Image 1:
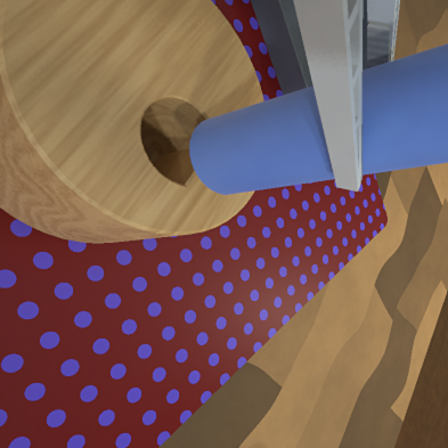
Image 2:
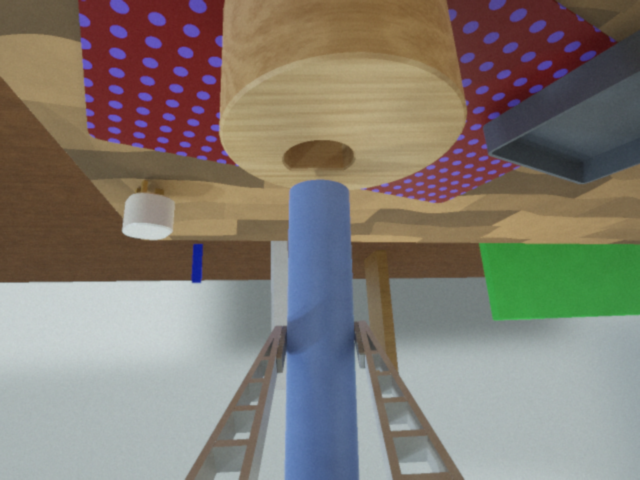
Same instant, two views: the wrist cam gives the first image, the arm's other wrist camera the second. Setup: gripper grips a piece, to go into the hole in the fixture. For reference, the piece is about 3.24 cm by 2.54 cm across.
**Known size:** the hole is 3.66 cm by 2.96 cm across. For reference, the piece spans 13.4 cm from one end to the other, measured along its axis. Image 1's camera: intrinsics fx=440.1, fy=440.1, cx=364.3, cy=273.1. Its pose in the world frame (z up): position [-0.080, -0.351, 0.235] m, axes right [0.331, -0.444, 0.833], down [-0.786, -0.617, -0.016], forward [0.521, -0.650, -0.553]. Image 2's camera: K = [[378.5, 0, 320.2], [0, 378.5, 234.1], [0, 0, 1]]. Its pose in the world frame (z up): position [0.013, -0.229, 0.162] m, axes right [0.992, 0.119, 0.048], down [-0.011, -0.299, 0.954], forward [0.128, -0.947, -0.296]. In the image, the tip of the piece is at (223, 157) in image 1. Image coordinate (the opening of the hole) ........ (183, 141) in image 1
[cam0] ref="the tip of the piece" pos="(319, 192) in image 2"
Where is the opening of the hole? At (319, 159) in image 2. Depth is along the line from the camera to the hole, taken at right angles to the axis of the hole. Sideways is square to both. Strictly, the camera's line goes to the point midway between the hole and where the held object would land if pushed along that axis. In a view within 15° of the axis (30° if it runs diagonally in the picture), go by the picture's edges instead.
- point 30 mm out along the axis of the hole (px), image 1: (229, 127)
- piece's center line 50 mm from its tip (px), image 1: (309, 137)
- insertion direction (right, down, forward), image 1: [-0.83, 0.02, 0.55]
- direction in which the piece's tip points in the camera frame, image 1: [-0.82, -0.01, 0.58]
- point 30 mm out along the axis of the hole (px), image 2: (321, 213)
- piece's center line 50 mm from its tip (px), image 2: (320, 284)
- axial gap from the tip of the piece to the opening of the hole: 14 mm
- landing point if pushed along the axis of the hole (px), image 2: (318, 170)
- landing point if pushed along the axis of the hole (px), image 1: (203, 162)
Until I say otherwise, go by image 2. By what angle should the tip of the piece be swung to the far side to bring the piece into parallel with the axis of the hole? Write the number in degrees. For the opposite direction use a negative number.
-1
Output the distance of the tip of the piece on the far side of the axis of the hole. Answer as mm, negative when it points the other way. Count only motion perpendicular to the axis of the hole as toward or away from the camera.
12
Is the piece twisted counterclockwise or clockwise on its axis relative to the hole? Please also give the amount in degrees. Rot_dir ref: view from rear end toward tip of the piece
counterclockwise, 6°
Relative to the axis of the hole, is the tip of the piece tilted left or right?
right
